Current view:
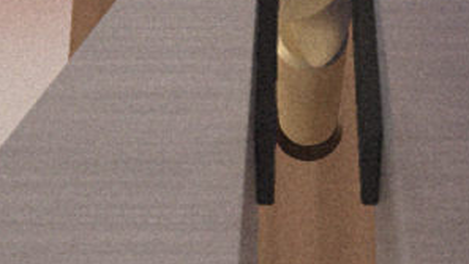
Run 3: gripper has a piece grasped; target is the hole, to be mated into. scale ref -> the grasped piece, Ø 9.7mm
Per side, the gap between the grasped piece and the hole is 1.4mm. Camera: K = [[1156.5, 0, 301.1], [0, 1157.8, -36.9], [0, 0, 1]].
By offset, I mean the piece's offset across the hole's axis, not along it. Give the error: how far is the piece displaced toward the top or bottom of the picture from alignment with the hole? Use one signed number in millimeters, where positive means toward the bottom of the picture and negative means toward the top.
+1 mm
